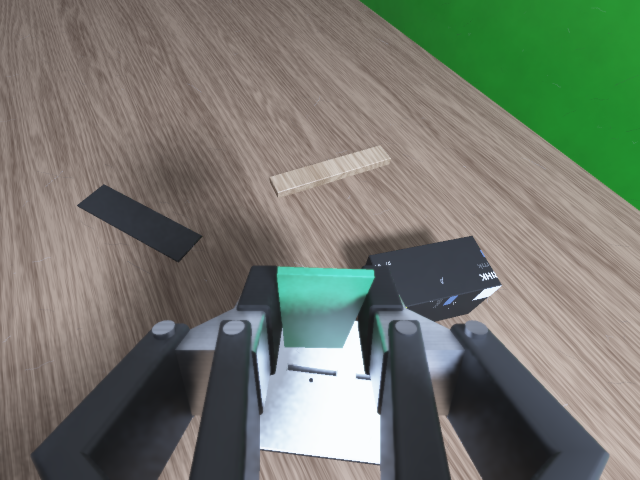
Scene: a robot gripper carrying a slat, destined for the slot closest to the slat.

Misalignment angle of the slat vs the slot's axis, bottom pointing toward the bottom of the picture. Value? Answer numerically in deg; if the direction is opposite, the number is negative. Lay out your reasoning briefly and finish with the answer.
Bottom at (313, 345)
50 mm back along its center line: (322, 294)
If it were straight, that would be at (322, 292)
The difference has a component of 2.1 px toward the bottom of the picture
At about 3.4 px/mm, that's 2.1 / 3.4 = 0.6 mm
Its back end leans asin(0.6 / 50) = 1° that way, so its bottom points toward the top of the picture
So: -1
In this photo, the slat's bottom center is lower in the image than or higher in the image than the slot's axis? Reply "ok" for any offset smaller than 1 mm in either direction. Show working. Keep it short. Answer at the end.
Bottom at (313, 345), slot at (312, 370)
Gap along the axis ≈ 32.7 mm
Pushed straight in, it lands at (310, 364)
Its miss has a component of 5.1 px toward the top of the picture
Scale that way ≈ 2.19 px/mm
Offset = 5.1 / 2.19 = 2.3 mm
So: Higher
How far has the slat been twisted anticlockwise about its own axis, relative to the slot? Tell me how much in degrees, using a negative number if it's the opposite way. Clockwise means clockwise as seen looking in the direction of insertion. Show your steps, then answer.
Across its bottom, its midline runs from (284, 344) to (342, 346)
Matched to the slot, that would run from (284, 341) to (342, 348)
So it's rolled about 6° anticlockwise
So: 6
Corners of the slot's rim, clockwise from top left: (288, 364), (336, 370), (336, 375), (287, 369)
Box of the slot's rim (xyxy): [287, 364, 336, 375]
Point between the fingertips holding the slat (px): (319, 297)
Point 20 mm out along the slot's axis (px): (314, 359)
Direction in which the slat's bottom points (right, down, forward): [-0.06, 0.54, 0.84]
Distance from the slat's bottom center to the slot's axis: 2.5 mm
